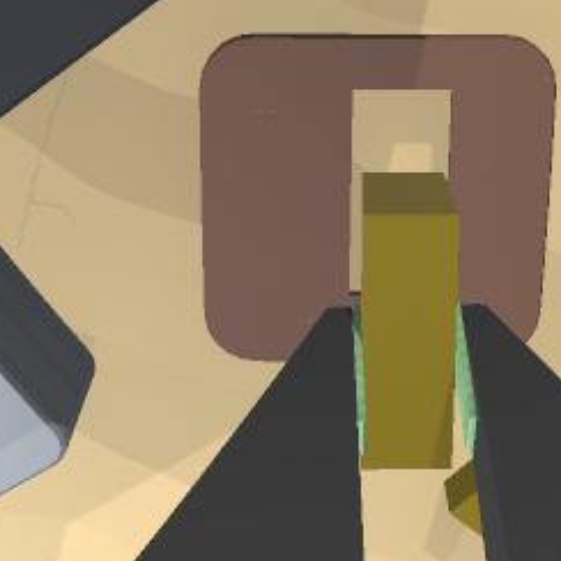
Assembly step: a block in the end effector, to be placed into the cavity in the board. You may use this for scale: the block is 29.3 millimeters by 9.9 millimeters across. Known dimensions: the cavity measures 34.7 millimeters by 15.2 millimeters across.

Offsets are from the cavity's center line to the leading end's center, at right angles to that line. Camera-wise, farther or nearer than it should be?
Nearer

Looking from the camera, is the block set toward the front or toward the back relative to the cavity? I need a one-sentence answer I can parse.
It is set toward the front.

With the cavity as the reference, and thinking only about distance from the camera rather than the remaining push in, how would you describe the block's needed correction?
Further from the camera

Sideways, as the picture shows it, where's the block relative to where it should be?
Too far left

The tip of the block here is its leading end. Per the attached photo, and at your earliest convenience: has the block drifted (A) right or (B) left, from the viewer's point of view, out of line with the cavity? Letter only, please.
B

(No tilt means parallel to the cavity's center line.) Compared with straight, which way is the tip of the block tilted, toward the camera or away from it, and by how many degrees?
Away from the camera, 8°

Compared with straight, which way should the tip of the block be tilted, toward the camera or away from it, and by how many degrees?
Toward the camera, 8°
